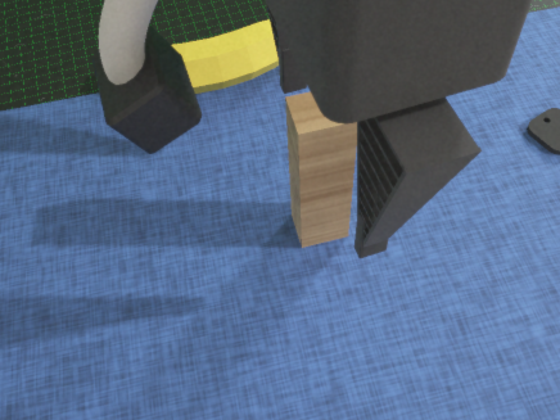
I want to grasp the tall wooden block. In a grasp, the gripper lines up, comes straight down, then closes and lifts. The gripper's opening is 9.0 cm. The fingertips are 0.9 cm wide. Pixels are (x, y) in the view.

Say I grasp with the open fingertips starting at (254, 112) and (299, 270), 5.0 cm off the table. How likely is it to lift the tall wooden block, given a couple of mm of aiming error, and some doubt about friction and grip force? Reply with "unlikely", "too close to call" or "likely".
unlikely
